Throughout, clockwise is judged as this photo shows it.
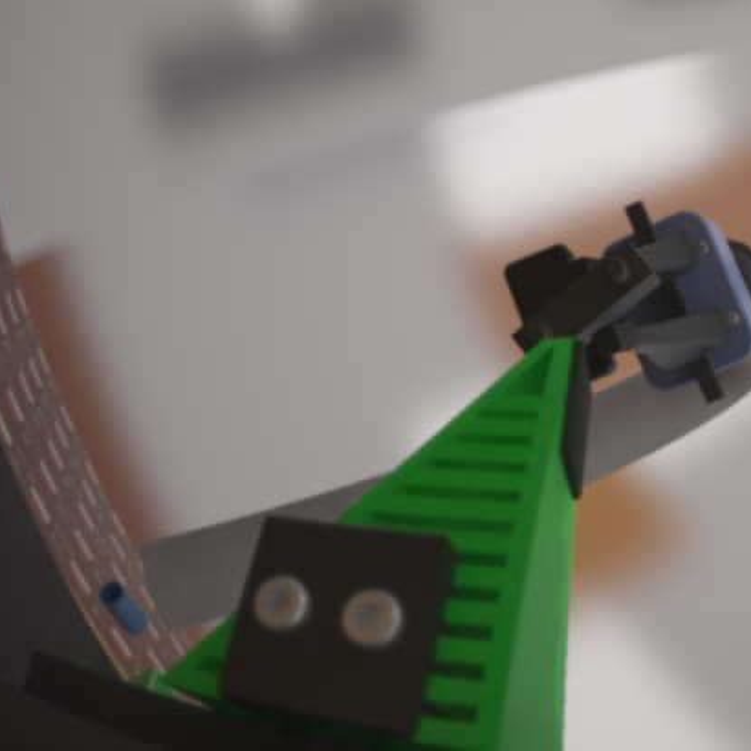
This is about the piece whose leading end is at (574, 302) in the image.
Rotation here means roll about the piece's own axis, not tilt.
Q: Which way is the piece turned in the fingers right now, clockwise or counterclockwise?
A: counterclockwise
